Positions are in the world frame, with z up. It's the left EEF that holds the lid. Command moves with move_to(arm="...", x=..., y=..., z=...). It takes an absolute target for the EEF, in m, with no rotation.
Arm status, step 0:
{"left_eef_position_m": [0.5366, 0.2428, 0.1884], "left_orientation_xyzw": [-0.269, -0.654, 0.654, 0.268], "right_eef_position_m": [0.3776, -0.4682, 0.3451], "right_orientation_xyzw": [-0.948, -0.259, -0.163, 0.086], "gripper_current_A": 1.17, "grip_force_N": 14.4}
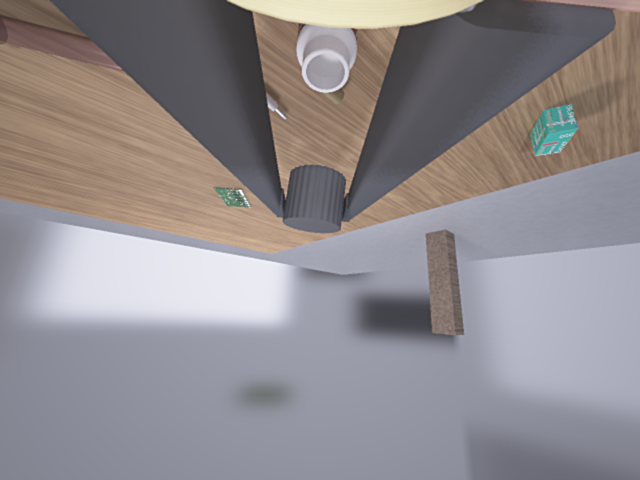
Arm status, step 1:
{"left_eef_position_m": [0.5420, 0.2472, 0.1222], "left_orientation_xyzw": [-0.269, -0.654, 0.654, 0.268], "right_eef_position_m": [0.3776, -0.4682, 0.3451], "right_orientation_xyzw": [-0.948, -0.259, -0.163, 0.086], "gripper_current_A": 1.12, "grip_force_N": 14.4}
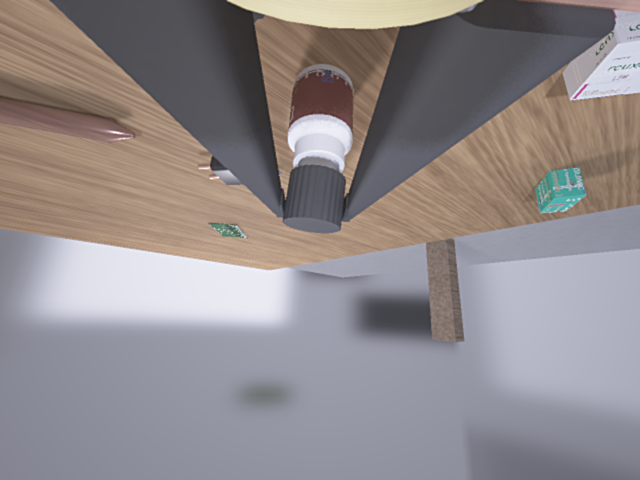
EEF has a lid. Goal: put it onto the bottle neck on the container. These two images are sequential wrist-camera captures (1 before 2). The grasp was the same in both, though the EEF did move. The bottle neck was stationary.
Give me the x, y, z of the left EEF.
[0.5420, 0.2472, 0.1222]
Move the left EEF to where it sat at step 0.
move_to(arm="left", x=0.5366, y=0.2428, z=0.1884)
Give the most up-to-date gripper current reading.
1.12 A
